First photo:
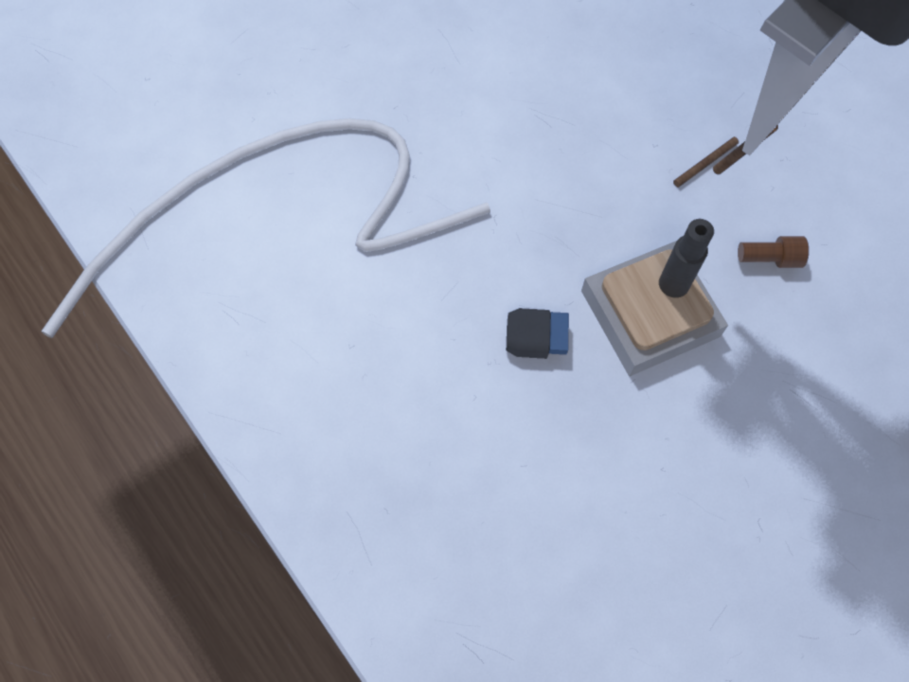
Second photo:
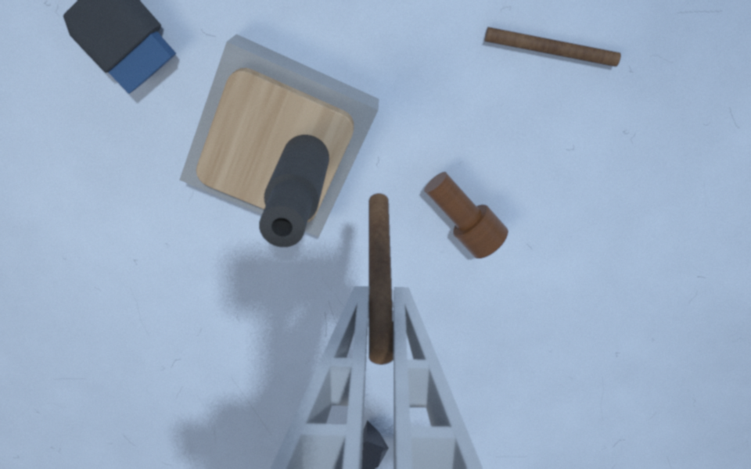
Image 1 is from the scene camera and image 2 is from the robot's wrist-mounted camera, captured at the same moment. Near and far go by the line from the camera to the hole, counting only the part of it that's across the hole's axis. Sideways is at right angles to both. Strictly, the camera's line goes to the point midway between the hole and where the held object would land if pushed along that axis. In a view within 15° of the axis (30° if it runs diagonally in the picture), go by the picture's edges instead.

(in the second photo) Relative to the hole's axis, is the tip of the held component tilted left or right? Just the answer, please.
Left

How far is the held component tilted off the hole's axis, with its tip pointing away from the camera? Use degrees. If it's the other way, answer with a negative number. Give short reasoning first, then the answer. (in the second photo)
If it were straight, the held component would be seen about 24° from end-on
It's seen about 40° from end-on
Its tail end leans 40 - 24 = 16° farther from the camera, so its tip points closer to the camera
=> -16

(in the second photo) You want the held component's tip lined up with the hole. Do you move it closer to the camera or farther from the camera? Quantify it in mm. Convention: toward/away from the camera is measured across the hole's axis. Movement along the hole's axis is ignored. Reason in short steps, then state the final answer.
The second photo: tip at (378, 200), hole at (281, 227)
The first photo: tip at (717, 169), hole at (701, 230)
Let g be the gap along the axis, d the offset away from the second photo's camera, and s the offset to the right in the second photo
s ≈ 24.3 mm
In the second photo it looks -14.6 mm out along the axis: 0.46 g + 0.88 d - 0.13 s = -14.6
In the first photo it looks 29.8 mm out along the axis: 0.54 g - 0.36 d + 0.76 s = 29.8
Solving: g = 9.1 mm, d = -17.8 mm
=> Farther, 17.8 mm

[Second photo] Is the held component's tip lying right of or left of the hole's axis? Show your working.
Tip at (378, 200), hole at (281, 227)
Gap along the axis ≈ 9.1 mm
Pushed straight in, it lands at (379, 187)
Its miss has a component of 87.4 px right
Scale that way ≈ 3.59 px/mm
Offset = 87.4 / 3.59 = 24.3 mm
=> Right
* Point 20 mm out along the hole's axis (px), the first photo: (711, 209)
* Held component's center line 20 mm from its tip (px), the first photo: (738, 153)
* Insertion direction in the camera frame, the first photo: [-0.02, 0.39, 0.92]
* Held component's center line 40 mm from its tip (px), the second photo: (380, 319)
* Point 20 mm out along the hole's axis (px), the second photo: (270, 261)
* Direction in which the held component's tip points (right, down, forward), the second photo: [-0.01, -0.67, 0.74]
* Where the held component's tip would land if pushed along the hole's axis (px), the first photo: (712, 179)
